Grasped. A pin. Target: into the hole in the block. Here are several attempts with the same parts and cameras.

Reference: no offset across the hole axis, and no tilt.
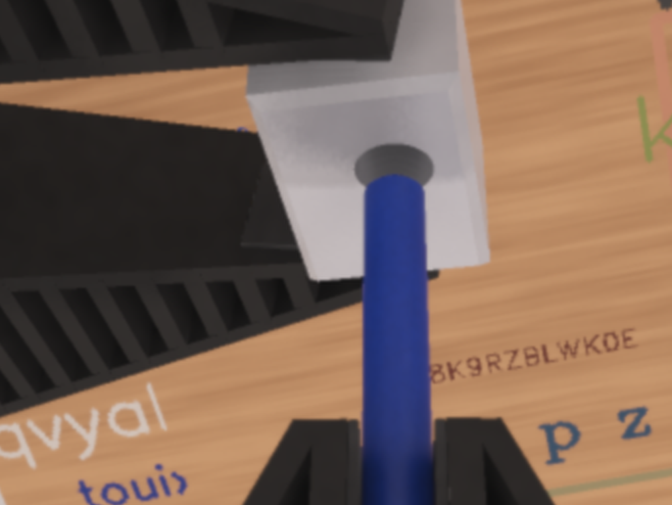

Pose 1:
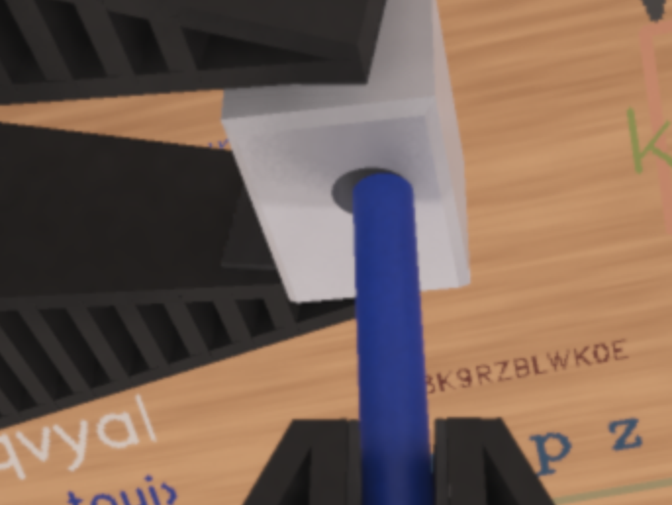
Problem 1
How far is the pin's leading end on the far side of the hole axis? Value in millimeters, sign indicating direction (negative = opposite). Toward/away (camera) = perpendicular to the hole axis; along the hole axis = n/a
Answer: -1

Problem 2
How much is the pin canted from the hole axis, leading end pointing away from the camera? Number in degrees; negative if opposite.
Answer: -1

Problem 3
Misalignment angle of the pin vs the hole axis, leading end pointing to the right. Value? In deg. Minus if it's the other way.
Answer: -2
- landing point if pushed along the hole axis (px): x=382, y=186
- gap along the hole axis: 0 mm

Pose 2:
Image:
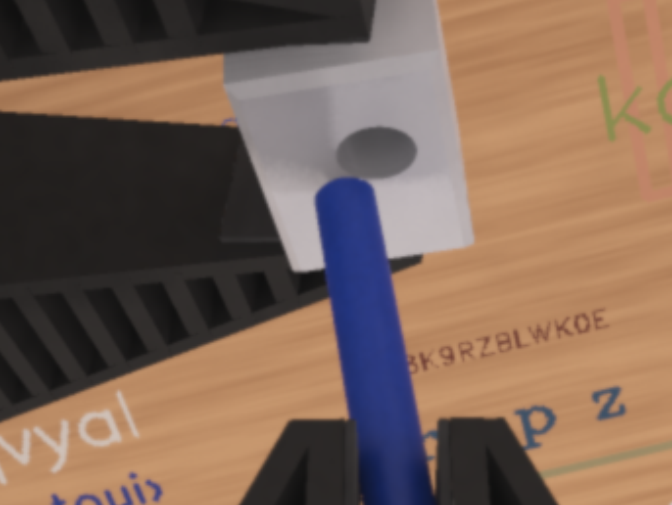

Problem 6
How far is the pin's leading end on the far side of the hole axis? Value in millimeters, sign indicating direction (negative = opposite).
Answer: 2

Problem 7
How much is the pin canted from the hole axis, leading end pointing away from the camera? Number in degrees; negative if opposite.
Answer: 0

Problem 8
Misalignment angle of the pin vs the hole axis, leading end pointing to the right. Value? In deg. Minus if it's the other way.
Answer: -5
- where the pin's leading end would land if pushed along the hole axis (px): x=342, y=172
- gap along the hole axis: 3 mm

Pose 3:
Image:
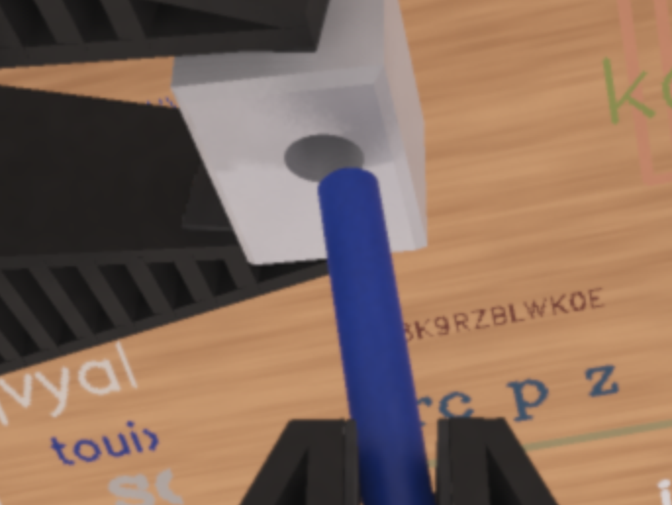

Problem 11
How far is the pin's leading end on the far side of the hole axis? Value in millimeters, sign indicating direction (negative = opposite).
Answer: -1

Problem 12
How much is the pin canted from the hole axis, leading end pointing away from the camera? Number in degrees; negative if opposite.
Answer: 0

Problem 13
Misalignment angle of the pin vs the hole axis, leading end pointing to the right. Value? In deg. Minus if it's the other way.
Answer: -8
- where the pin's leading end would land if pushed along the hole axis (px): x=347, y=154
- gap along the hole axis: 3 mm

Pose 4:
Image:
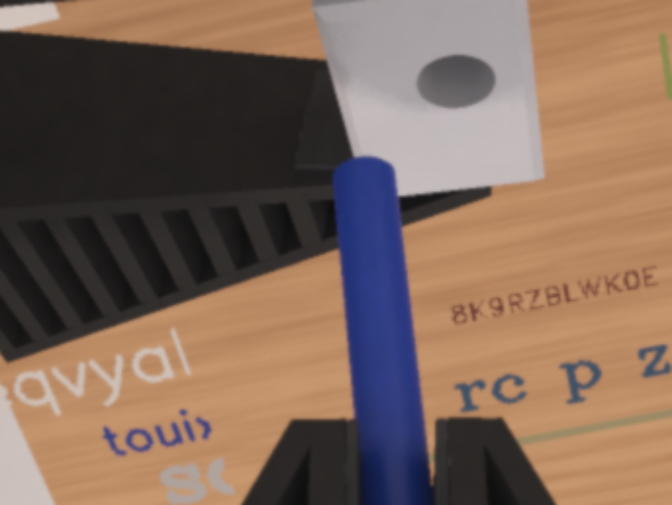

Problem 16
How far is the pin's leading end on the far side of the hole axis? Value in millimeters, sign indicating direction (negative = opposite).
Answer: 0

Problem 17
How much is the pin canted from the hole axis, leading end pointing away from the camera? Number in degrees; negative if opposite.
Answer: -6

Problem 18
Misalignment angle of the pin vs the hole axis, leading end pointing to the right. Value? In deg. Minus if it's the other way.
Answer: -4
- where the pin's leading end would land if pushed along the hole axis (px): x=362, y=87
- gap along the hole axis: 10 mm

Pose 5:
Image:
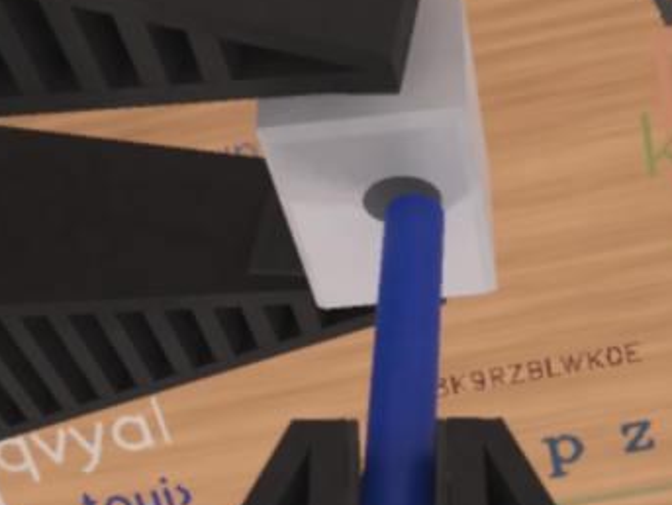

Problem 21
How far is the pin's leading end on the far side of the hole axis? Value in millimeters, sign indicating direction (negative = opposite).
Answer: 1

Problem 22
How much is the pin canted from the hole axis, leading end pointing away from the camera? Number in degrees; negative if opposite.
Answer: 6

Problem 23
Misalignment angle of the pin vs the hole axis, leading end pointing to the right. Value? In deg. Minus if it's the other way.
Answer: 4
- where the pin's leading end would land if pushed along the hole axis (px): x=414, y=205
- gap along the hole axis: 1 mm

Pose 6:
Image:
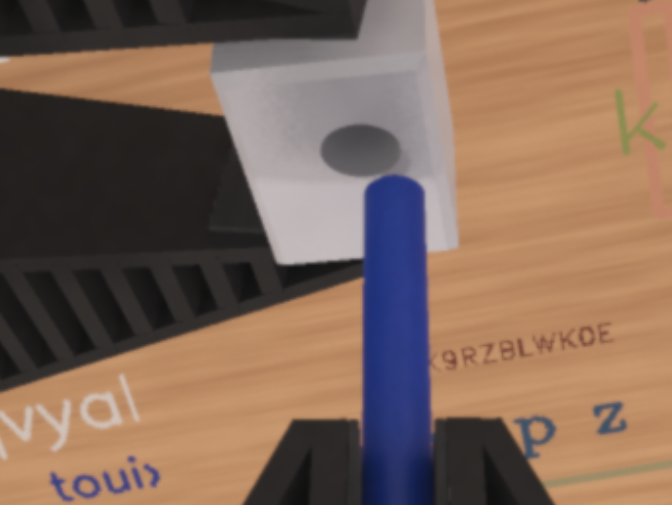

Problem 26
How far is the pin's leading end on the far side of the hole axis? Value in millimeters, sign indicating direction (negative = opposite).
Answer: 2

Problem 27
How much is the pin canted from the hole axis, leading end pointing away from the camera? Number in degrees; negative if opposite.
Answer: 0

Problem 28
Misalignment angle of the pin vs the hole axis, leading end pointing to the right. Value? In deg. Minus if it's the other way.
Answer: 0
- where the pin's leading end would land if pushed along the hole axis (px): x=394, y=166
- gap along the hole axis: 3 mm

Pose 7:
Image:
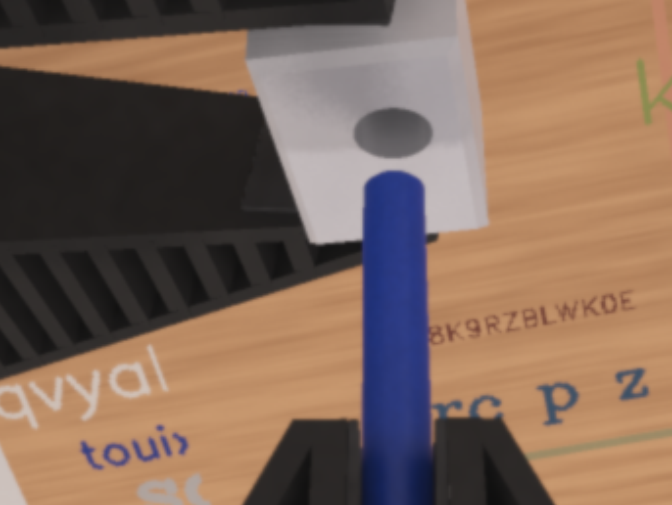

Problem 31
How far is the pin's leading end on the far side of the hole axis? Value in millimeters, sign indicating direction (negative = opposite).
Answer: 1

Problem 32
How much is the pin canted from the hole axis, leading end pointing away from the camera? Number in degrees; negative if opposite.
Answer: 0

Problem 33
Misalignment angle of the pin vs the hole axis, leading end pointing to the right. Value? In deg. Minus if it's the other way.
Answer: 0
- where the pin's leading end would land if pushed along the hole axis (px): x=393, y=138
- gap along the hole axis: 6 mm
